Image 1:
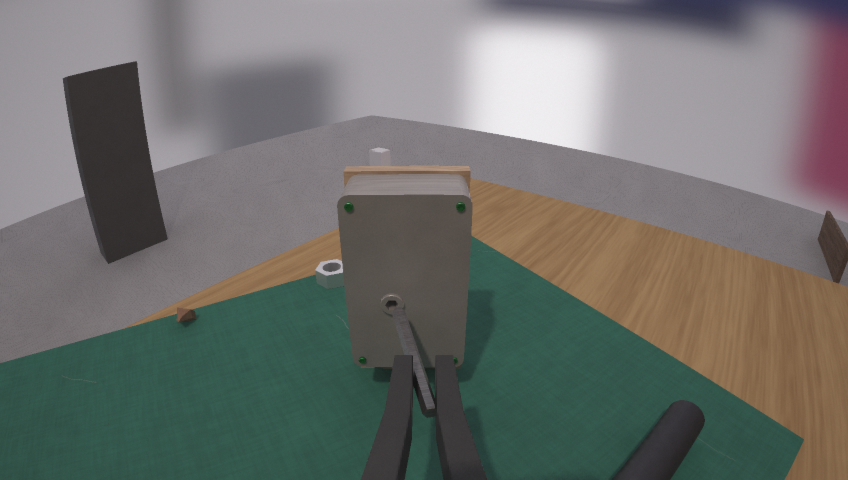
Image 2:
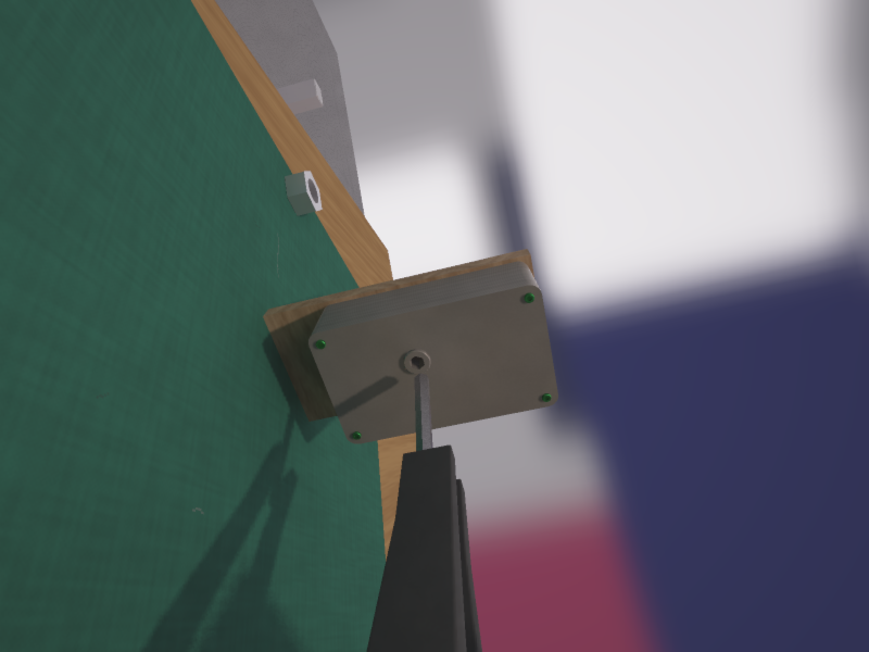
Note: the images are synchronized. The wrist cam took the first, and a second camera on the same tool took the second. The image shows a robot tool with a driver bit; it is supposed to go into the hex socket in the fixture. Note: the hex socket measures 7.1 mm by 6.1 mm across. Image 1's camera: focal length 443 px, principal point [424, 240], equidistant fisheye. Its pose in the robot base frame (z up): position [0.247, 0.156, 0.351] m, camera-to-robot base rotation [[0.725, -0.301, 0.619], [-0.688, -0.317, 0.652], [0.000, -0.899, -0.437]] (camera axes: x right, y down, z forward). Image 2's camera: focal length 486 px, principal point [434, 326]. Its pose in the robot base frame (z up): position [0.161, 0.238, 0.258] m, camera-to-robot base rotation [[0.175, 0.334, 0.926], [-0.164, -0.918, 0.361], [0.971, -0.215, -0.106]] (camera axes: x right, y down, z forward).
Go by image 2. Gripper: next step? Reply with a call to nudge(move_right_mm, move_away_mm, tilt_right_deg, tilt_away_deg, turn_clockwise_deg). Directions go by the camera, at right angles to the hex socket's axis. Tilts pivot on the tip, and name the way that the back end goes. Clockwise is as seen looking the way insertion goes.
nudge(-2.4, -3.0, -4, -12, 0)
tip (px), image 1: [398, 311]
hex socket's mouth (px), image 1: [392, 305]
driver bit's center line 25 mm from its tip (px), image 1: [408, 343]
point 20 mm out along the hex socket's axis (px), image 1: [389, 329]
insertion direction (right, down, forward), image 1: [0.00, -0.44, 0.90]
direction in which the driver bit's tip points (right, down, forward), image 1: [-0.22, -0.43, 0.88]
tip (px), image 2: [421, 377]
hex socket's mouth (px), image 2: [416, 362]
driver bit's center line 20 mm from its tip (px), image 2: [423, 413]
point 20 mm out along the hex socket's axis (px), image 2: [415, 388]
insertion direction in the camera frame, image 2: [0.00, -0.44, 0.90]
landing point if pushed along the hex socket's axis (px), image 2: [422, 369]
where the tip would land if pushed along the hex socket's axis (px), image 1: [399, 303]
